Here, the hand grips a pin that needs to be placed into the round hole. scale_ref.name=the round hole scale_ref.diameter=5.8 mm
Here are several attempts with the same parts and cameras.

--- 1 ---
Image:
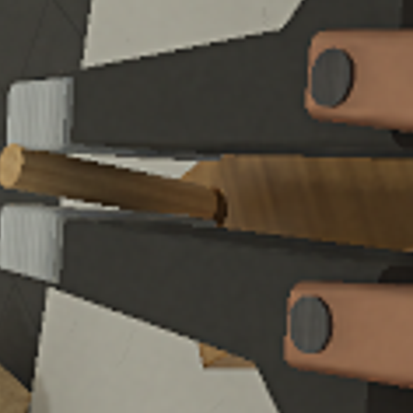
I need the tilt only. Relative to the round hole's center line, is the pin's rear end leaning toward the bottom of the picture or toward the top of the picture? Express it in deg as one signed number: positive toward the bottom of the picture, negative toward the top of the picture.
-6

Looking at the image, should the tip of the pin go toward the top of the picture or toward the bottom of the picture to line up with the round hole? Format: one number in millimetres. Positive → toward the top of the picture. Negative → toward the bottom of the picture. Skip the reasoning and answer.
-1

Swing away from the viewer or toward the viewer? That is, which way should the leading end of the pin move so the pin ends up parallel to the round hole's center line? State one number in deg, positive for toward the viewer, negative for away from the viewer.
8

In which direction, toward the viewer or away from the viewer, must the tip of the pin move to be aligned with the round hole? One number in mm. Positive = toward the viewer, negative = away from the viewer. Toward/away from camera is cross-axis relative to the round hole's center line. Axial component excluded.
-3

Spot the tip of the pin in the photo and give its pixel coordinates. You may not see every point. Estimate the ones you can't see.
[211, 206]

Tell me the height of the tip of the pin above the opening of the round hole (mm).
2

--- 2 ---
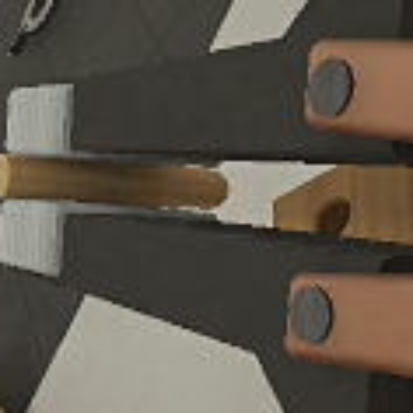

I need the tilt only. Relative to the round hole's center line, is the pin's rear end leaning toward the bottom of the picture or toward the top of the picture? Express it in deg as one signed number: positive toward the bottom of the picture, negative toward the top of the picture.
19

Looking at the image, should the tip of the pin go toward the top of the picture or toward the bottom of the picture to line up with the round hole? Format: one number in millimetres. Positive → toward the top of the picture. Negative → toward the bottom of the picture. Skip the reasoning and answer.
3

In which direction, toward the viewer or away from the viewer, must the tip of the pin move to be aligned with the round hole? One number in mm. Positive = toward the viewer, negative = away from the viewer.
9

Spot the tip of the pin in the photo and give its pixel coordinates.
[225, 190]

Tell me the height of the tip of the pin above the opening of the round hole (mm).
11

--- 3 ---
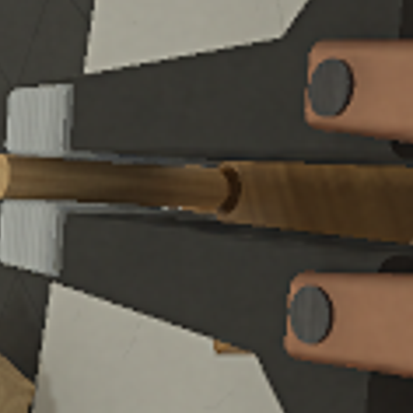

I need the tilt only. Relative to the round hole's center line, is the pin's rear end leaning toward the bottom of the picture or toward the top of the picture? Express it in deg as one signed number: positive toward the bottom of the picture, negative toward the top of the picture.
0

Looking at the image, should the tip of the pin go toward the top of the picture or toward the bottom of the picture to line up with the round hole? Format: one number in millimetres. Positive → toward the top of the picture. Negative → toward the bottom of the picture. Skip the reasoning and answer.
0

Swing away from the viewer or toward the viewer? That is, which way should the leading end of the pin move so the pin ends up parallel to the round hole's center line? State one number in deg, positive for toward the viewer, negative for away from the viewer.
0

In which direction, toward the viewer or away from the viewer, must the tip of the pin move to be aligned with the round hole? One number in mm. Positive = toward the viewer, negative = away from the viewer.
0

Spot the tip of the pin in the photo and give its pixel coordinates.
[225, 190]

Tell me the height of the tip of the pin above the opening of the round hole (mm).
0

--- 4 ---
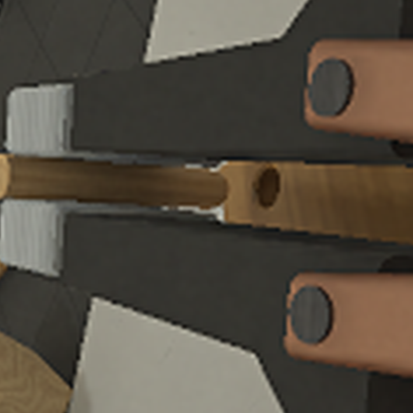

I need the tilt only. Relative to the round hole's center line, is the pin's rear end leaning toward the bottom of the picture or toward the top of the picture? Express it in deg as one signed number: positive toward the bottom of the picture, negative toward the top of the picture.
4

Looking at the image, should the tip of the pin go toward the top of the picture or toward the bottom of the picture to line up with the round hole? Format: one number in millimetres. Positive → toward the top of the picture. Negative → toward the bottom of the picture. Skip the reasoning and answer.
1

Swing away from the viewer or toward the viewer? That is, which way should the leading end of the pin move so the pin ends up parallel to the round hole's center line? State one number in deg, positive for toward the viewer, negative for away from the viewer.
4

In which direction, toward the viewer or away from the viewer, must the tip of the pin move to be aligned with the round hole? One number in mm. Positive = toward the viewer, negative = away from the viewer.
-1

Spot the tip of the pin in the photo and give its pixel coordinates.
[225, 190]

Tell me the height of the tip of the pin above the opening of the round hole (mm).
7

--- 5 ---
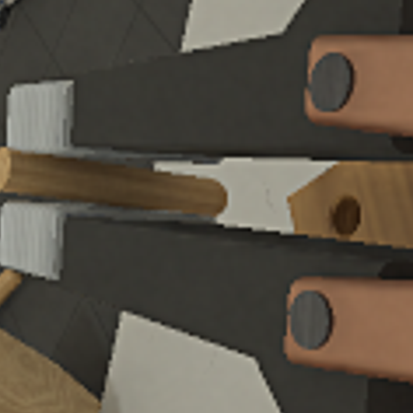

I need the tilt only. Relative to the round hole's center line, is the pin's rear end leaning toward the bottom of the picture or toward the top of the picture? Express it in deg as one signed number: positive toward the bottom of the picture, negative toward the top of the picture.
0

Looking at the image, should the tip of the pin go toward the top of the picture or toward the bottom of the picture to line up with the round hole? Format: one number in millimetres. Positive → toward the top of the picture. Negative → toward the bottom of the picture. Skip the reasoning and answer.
0

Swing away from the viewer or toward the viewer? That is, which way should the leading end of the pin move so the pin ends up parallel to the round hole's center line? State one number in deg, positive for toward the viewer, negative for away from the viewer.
0

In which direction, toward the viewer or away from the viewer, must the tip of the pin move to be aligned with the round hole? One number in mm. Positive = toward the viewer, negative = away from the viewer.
0

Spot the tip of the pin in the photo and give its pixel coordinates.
[224, 200]

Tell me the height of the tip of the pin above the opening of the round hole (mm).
21

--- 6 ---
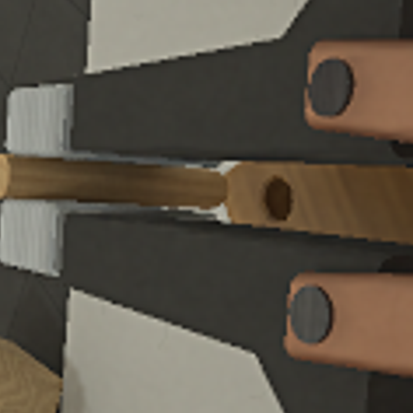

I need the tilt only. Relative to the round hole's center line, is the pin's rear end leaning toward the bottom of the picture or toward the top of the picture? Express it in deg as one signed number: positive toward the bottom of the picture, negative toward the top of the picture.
-6

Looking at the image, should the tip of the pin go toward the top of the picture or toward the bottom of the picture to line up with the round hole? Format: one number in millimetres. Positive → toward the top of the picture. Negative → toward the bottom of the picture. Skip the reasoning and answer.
-2

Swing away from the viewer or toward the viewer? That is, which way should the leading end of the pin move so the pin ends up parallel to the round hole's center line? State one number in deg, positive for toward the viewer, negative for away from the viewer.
-3

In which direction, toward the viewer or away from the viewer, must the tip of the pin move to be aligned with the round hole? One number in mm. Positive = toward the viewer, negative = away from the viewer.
1

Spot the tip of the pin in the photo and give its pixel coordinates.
[225, 190]

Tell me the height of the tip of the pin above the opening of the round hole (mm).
8

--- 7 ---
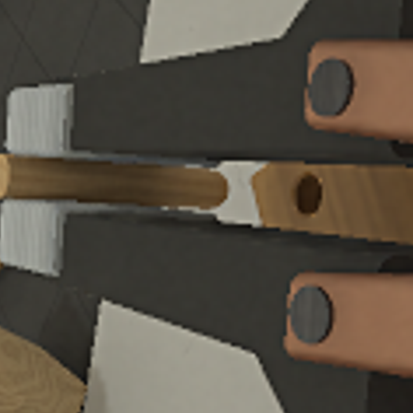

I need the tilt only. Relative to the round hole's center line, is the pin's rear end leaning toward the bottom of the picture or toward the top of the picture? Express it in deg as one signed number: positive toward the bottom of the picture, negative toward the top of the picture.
0

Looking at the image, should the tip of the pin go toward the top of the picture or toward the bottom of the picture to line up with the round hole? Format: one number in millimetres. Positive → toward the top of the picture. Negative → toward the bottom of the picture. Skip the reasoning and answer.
0

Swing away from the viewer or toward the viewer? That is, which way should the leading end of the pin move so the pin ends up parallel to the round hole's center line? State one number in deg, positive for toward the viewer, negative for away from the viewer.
0

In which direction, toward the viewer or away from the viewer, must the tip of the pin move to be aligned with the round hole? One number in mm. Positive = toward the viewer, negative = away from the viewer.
0

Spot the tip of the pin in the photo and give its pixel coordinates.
[225, 190]

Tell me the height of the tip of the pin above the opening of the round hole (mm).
14

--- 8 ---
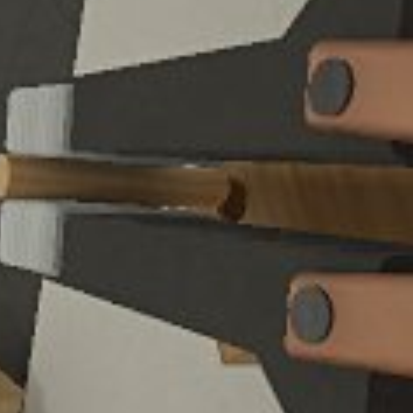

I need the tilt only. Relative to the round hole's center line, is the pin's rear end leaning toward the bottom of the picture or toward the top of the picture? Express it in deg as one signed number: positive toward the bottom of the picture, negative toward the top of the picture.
0

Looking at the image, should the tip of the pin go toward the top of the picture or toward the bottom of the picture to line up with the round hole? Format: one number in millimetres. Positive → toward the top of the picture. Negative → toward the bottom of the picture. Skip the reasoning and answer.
-1

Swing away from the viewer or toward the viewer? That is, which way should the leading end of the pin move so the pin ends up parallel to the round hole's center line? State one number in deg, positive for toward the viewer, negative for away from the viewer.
-2

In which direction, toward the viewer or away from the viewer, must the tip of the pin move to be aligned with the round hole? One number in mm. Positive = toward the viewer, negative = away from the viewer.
1

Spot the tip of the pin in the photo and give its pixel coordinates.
[225, 190]

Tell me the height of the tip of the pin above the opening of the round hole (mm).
1
